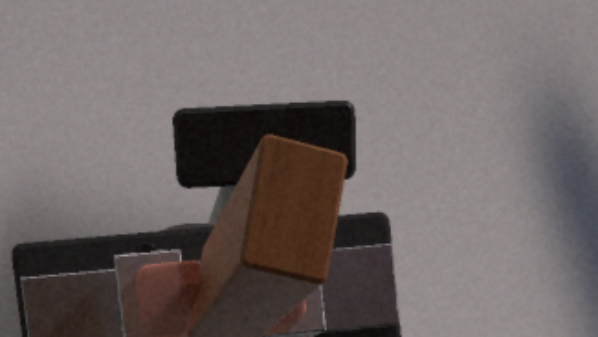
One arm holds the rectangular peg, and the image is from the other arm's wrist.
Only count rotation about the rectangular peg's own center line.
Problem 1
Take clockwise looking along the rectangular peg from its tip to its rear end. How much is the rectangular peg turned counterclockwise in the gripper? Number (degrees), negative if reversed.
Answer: -17

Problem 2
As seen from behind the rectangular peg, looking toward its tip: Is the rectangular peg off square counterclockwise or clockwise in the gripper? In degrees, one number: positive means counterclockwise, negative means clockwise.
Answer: 17

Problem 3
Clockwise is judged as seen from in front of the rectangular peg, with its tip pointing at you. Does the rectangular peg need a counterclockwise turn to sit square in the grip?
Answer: Yes
